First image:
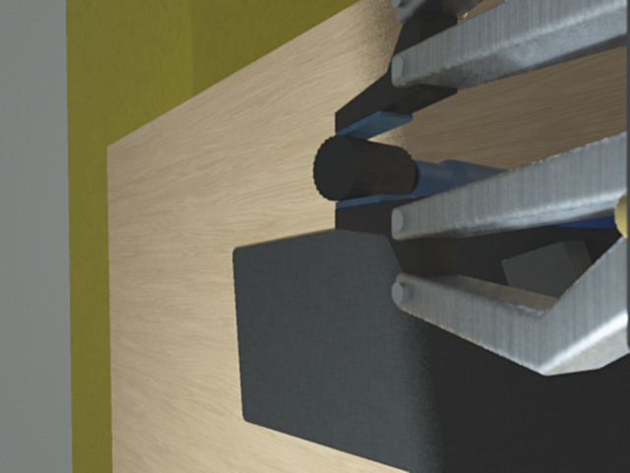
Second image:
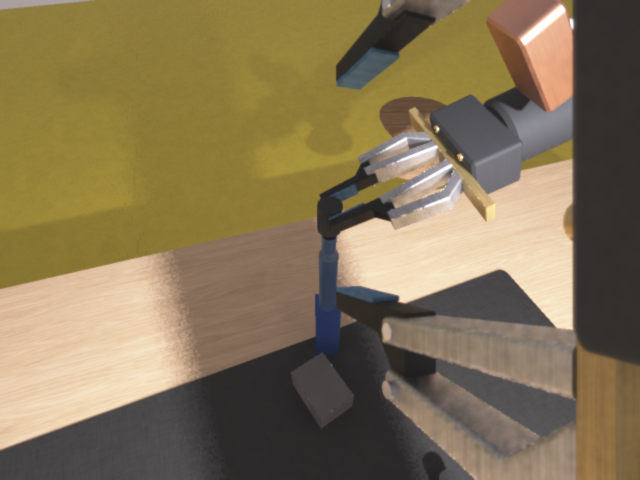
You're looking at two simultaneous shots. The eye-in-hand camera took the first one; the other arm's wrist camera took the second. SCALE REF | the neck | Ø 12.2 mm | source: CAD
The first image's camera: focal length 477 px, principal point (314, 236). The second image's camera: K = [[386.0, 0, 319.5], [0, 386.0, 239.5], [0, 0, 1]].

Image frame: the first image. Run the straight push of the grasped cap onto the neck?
Yes. It's lined up and straight, so guide it straight on.
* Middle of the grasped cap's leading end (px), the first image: (391, 175)
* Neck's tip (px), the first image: (405, 177)
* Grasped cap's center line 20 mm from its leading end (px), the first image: (346, 169)
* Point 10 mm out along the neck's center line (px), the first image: (385, 174)
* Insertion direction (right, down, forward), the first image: [0.75, 0.00, 0.66]
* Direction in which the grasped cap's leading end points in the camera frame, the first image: [0.75, 0.00, 0.66]
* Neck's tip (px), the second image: (329, 234)
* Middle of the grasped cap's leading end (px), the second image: (329, 228)
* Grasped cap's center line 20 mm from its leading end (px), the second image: (329, 209)
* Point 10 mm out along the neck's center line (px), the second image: (329, 225)
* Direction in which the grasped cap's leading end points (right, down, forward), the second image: [0.00, 0.66, 0.75]
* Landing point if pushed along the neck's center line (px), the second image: (329, 234)
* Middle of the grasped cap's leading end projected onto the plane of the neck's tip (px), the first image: (405, 177)
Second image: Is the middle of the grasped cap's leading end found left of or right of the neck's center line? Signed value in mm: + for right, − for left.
0.0
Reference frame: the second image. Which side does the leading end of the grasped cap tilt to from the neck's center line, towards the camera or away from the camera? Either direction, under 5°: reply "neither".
neither
